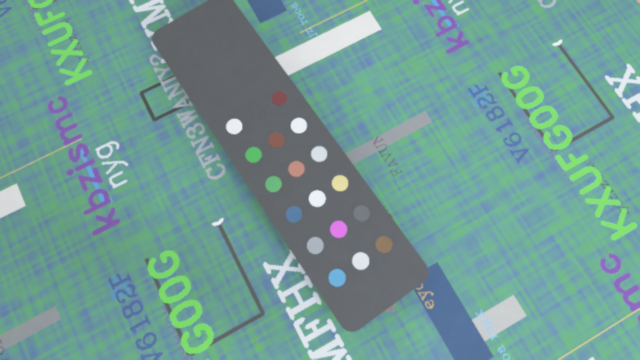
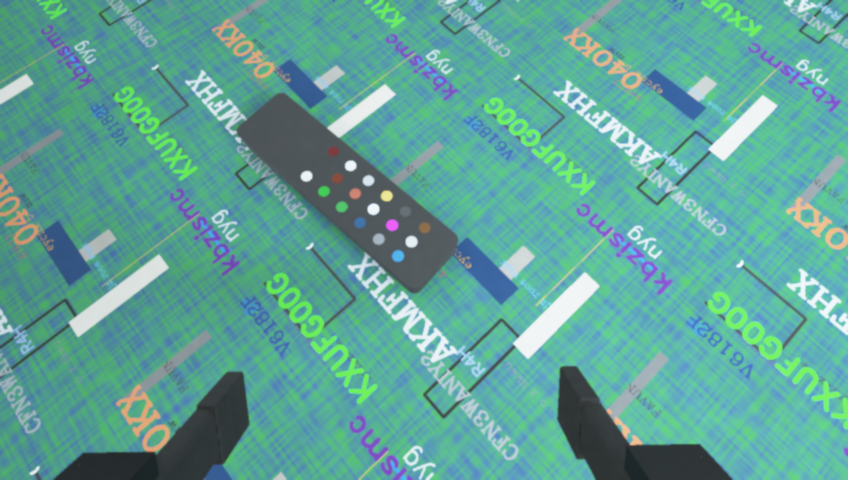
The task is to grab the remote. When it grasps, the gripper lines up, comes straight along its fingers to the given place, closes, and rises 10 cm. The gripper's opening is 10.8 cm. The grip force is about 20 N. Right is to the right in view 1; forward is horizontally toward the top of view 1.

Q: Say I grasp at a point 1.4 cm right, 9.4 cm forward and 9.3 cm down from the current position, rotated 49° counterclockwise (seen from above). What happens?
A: It's held firmly, and lifts cleanly.
